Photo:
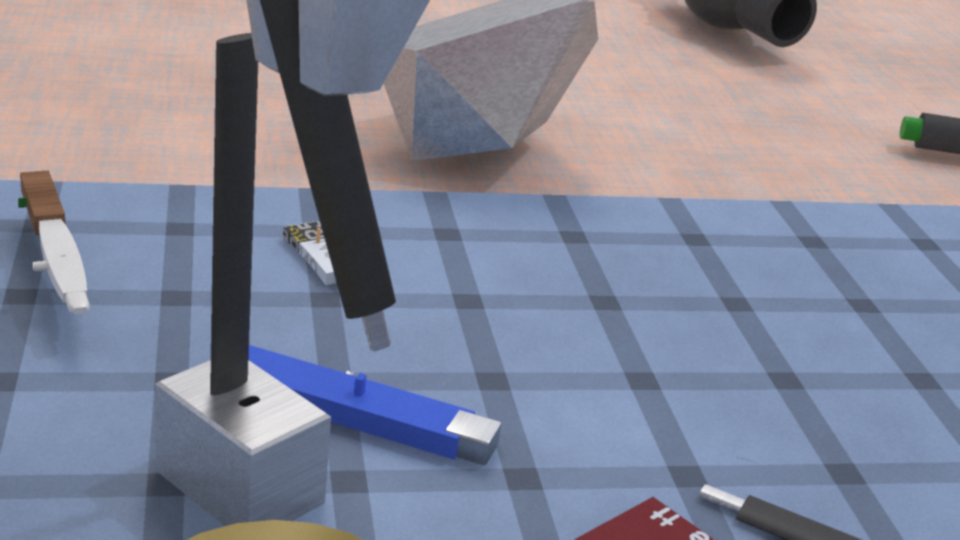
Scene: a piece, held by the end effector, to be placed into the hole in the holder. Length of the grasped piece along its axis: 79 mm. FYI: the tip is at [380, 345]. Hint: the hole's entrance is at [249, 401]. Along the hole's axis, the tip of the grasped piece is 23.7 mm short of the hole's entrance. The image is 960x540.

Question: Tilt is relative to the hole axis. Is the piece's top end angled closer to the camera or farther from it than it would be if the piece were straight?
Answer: It's angled closer to the camera.
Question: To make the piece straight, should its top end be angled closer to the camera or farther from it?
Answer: It should be angled farther from the camera.
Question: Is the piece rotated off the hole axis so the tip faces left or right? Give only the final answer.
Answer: Right
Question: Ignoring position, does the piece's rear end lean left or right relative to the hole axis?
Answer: Left
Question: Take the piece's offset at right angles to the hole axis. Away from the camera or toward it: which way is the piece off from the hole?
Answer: toward
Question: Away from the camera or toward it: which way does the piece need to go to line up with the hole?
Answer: away
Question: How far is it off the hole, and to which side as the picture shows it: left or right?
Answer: 22.8 mm to the right
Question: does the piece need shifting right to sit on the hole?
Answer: no
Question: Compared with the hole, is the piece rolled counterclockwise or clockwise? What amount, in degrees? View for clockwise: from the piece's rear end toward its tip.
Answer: 28.0 degrees clockwise
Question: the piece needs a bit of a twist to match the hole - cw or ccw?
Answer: ccw
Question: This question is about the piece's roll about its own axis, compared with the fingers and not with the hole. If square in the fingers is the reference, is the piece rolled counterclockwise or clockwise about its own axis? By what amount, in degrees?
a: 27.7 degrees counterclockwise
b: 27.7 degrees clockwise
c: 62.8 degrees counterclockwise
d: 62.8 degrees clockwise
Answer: b
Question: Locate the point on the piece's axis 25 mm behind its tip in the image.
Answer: [352, 236]
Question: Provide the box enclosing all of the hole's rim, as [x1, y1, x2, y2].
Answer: [238, 395, 259, 406]
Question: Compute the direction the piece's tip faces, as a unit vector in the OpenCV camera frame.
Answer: [0.13, 0.74, 0.67]
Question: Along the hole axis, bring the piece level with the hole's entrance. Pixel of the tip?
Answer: [370, 456]
